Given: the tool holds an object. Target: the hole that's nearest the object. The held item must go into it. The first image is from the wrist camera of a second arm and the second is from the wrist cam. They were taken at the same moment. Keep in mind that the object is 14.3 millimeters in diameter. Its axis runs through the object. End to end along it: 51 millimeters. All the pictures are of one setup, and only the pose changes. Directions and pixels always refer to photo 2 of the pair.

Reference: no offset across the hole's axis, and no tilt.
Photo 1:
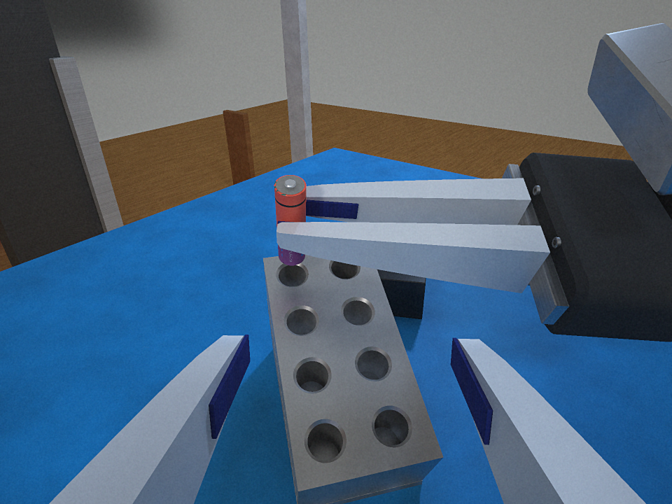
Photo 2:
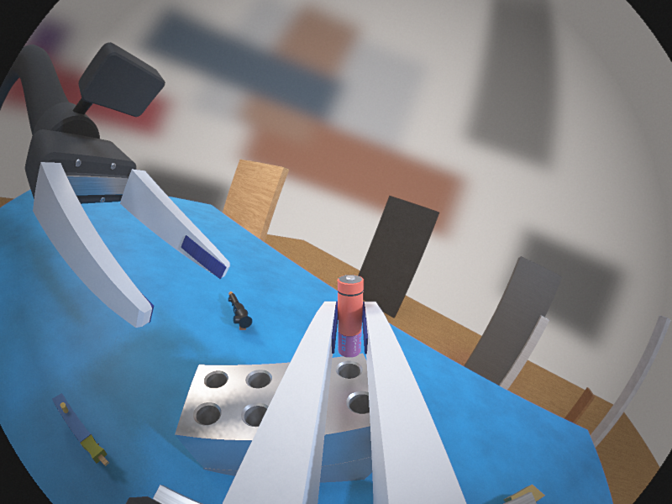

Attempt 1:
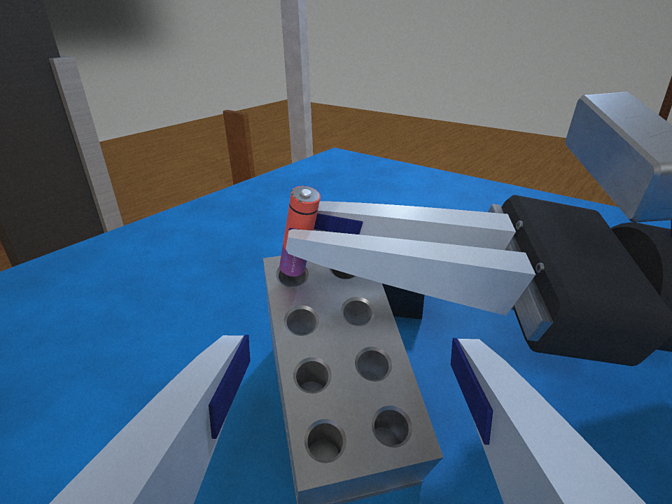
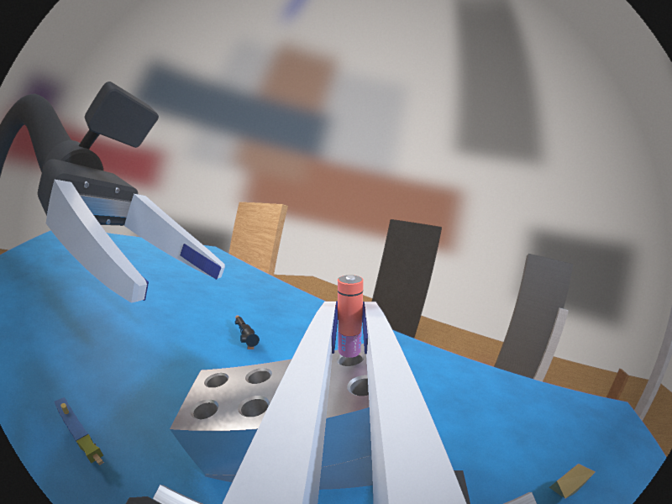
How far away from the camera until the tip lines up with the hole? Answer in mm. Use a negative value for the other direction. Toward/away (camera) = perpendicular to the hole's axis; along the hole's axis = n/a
0.0
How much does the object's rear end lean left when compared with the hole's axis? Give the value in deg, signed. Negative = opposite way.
-8
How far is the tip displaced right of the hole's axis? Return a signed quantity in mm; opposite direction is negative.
+0.2
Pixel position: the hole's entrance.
(350, 358)
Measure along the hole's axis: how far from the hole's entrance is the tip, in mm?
5.7 mm
